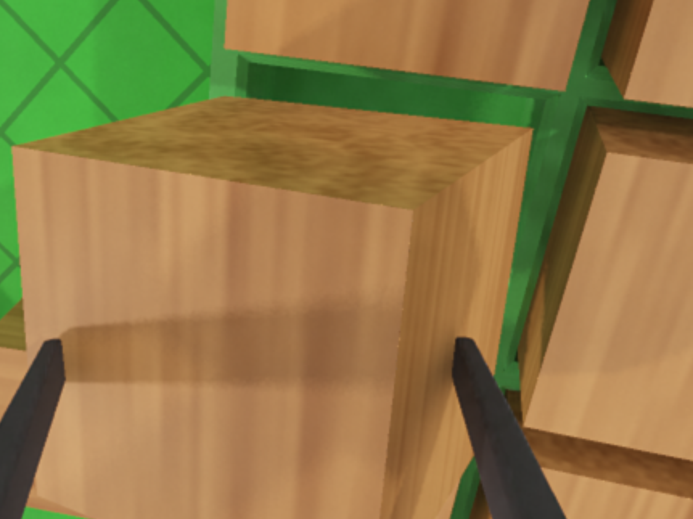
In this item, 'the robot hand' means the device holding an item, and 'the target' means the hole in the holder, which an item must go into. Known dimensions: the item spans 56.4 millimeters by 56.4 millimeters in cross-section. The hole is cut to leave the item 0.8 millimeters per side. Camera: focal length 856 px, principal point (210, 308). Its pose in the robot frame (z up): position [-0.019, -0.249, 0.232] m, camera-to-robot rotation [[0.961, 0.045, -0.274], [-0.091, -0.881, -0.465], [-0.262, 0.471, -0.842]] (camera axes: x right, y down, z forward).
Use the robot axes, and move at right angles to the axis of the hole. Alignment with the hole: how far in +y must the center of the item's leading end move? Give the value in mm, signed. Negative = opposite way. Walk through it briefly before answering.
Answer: Move right ≈ 0.8 mm, along [0.97, -0.25, 0.00]
Move away from the camera ≈ 1.2 mm, along [-0.25, -0.97, 0.00]
y: 0.8 × -0.25 + 1.2 × -0.97 = -1.4 mm
Answer: -1.4
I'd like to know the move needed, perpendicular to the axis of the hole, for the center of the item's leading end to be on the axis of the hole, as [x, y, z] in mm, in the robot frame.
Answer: [0.4, -1.4, 0.0]
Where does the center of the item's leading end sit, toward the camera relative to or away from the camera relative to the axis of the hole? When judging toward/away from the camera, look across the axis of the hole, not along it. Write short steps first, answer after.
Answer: Leading end at (352, 264), hole at (368, 219)
Gap along the axis ≈ 25.1 mm
Pushed straight in, it lands at (366, 213)
Its miss has a component of 5.3 px toward the camera
Scale that way ≈ 4.41 px/mm
Offset = 5.3 / 4.41 = 1.2 mm
Answer: toward
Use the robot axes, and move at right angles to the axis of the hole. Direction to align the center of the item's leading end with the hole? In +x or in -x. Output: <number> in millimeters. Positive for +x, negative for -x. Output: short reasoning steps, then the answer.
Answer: Move right ≈ 0.8 mm, along [0.97, -0.25, 0.00]
Move away from the camera ≈ 1.2 mm, along [-0.25, -0.97, 0.00]
x: 0.8 × 0.97 + 1.2 × -0.25 = 0.5 mm
Answer: 0.5
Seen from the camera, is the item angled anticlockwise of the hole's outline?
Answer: Yes
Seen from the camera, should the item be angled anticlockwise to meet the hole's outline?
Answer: No
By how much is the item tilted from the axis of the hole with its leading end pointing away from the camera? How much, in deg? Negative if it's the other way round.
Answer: 4
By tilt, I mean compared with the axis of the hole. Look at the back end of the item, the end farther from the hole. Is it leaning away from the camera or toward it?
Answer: Toward it
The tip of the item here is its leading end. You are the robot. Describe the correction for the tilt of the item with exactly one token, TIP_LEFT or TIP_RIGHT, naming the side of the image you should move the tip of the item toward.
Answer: TIP_LEFT
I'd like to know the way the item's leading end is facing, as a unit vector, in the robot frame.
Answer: [0.27, -0.14, -0.95]
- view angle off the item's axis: 28 deg
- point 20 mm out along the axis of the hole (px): (357, 259)
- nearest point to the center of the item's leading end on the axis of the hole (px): (354, 270)
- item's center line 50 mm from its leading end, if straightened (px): (307, 420)
